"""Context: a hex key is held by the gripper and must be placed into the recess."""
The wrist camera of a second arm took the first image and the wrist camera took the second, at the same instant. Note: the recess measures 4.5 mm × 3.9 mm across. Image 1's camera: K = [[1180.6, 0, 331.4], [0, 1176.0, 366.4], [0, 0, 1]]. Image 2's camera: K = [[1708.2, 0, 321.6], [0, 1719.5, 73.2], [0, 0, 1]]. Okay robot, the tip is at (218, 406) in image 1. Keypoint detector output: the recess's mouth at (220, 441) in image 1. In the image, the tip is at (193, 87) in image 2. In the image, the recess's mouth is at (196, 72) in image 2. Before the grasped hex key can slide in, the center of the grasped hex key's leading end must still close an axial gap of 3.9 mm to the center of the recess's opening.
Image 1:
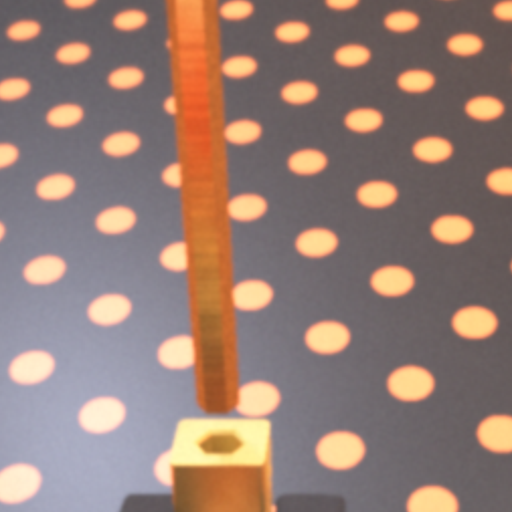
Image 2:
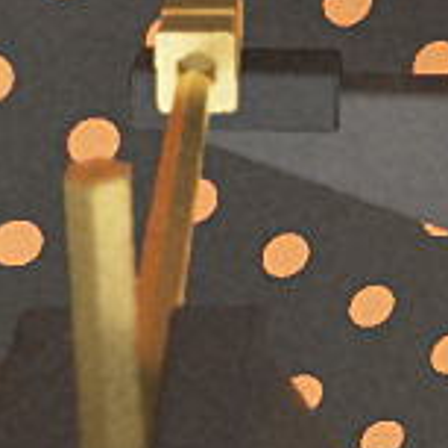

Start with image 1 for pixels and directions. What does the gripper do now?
It's lined up and straight, so guide it straight in.
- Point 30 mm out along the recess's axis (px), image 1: (202, 135)
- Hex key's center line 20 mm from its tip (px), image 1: (205, 204)
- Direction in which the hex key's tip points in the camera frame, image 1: [0.01, 0.89, 0.46]
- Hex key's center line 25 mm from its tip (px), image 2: (175, 197)
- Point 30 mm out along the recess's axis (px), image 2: (176, 201)
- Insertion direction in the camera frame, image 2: [-0.01, -0.38, 0.93]
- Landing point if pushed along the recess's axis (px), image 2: (196, 72)
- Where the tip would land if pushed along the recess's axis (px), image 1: (220, 441)

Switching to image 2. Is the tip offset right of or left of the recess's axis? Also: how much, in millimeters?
0.0 mm
